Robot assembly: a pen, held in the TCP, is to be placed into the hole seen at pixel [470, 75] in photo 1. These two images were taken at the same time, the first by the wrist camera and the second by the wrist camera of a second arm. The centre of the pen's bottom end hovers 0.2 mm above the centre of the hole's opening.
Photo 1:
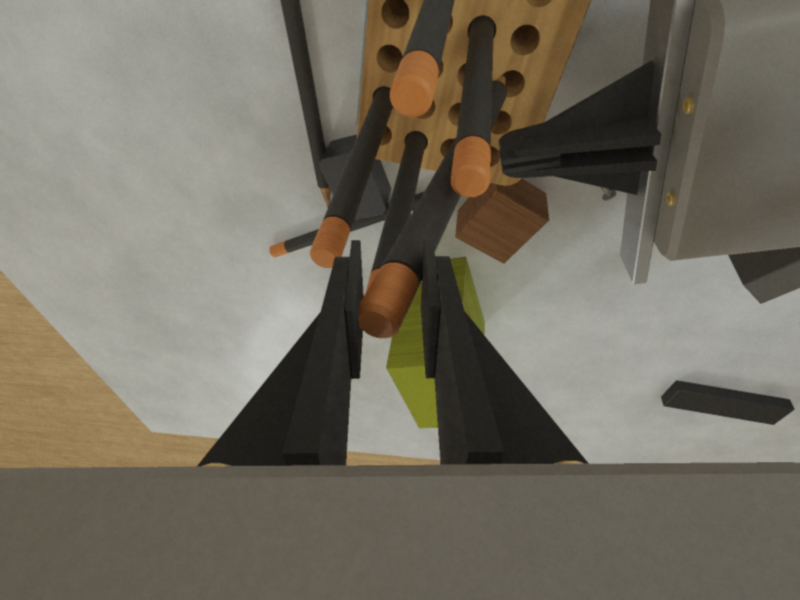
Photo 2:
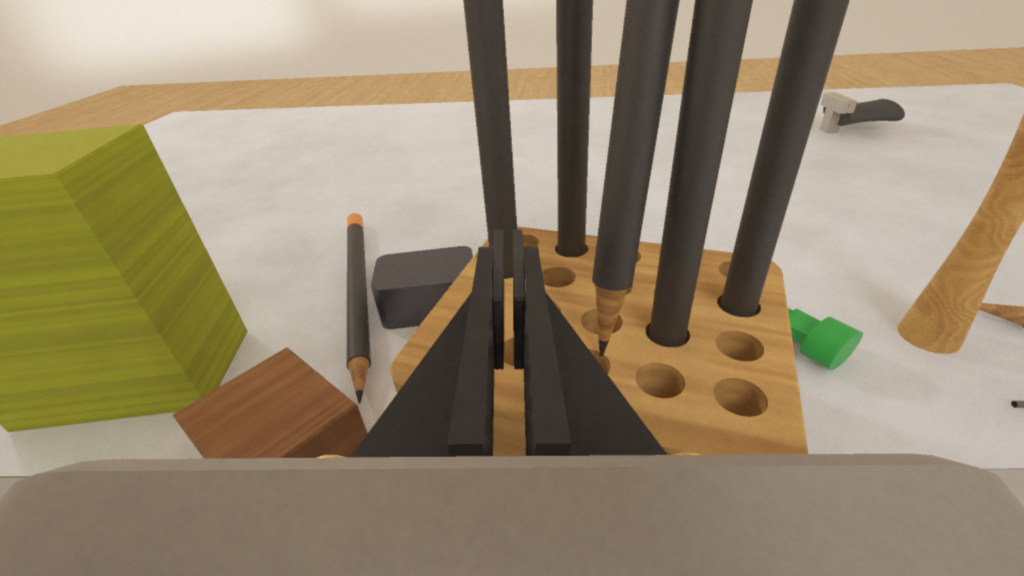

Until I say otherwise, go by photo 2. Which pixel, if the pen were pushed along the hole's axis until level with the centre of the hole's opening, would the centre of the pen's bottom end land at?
(601, 356)

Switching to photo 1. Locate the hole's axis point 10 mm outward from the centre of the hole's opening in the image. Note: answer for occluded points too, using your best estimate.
(469, 85)

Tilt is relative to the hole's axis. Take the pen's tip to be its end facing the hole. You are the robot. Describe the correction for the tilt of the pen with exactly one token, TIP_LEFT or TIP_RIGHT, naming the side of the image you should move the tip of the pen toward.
TIP_LEFT

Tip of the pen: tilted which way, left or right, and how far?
10° to the right

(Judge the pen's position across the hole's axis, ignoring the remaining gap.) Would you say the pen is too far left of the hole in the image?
No

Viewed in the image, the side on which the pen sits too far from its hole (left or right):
Right

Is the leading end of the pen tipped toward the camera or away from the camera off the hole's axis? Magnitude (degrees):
away, 5°

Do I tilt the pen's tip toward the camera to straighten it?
Yes.

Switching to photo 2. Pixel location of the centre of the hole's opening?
(601, 321)

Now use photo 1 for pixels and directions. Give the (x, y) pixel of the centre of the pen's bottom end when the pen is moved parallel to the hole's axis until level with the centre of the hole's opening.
(503, 75)

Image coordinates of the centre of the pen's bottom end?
(503, 75)

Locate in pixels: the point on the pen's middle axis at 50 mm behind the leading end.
(478, 124)

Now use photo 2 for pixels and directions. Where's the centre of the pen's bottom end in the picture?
(601, 355)
